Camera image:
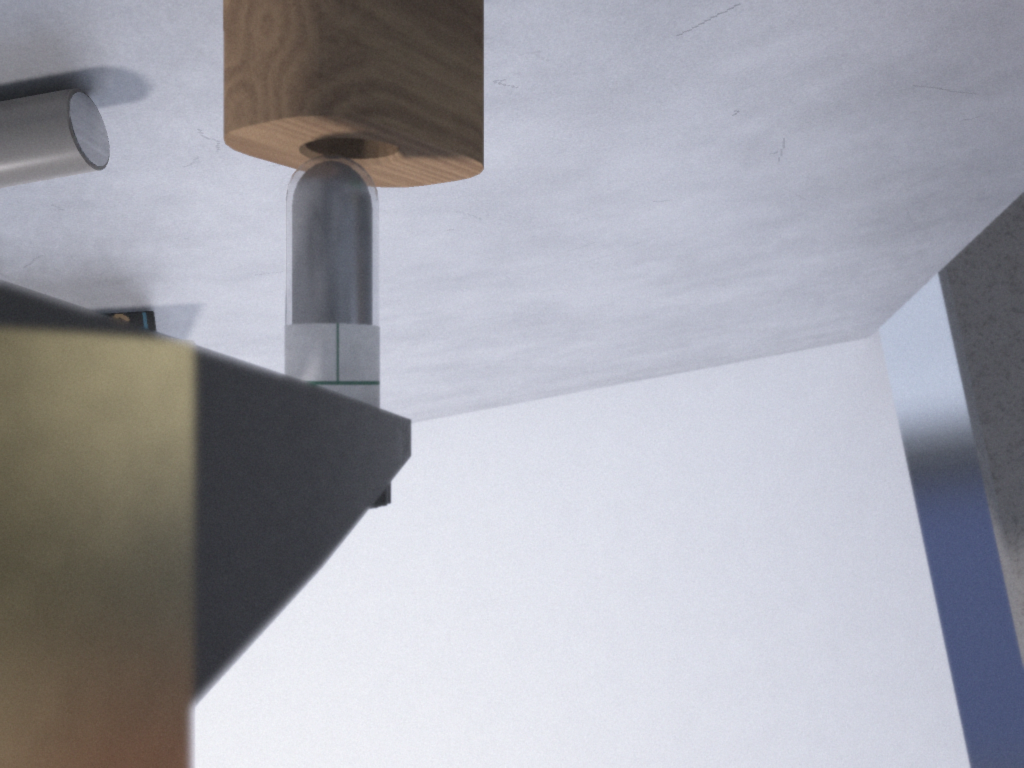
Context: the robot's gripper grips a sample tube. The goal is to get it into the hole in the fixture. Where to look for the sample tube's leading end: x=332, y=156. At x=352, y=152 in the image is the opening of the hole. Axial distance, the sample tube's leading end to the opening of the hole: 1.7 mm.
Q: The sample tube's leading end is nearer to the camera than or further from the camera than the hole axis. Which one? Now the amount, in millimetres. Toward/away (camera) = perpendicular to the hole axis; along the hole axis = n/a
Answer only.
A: Nearer, 3.7 mm
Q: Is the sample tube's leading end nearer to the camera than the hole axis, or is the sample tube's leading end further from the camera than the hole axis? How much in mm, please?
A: Nearer, 3.7 mm
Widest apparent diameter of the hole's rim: 94 px
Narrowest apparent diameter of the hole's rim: 24 px
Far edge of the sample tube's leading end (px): x=332, y=159
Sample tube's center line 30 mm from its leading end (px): x=332, y=375
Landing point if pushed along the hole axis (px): x=332, y=144
